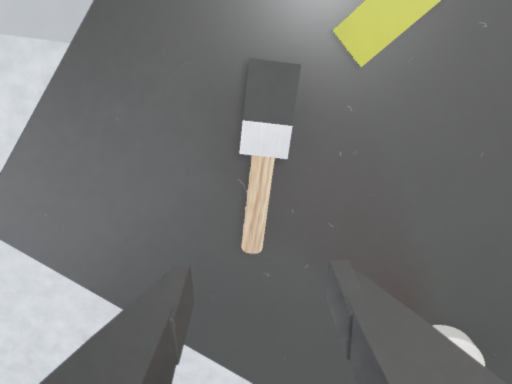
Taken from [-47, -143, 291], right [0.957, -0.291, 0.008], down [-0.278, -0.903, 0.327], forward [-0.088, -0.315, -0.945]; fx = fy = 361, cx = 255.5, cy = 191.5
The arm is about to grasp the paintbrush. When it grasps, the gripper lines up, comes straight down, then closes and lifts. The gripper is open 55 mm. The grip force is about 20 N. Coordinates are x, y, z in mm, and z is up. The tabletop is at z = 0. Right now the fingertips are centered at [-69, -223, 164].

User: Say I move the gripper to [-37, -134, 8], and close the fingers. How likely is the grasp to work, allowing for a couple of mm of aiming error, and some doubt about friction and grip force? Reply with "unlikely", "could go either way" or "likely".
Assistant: unlikely

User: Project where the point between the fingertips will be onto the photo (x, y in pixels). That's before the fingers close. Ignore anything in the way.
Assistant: [262, 51]

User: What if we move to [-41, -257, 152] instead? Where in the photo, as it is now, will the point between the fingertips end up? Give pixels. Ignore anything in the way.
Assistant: [337, 314]

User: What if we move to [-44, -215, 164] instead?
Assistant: [314, 250]

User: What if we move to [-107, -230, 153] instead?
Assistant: [182, 304]

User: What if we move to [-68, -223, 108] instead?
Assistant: [259, 225]
